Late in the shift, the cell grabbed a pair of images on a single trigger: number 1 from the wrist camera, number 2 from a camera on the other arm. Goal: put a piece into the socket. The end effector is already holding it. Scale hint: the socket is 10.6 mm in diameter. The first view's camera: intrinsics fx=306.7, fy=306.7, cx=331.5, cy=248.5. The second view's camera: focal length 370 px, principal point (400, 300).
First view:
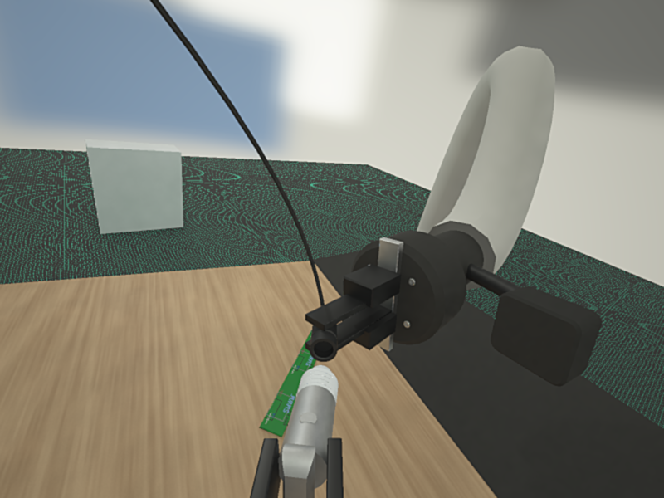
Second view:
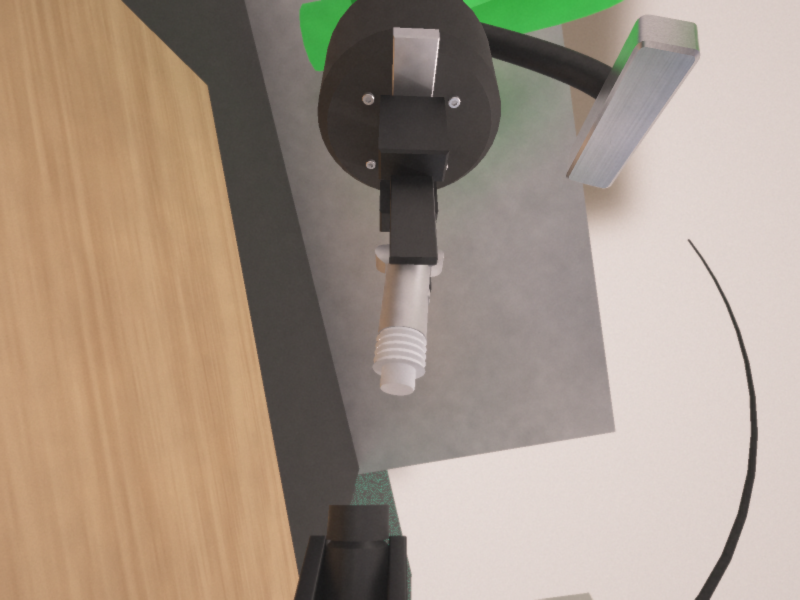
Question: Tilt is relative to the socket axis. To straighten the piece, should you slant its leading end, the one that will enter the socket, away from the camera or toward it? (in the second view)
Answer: away
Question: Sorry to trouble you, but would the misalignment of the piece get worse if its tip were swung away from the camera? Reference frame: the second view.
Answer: No
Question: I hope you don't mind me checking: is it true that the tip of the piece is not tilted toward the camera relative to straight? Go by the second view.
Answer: No
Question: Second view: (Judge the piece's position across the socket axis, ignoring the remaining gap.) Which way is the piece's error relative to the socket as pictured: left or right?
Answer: Right
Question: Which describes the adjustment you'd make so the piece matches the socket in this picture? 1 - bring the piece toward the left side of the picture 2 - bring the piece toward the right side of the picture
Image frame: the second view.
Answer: 1
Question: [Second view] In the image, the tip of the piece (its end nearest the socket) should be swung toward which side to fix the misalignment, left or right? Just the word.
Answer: right
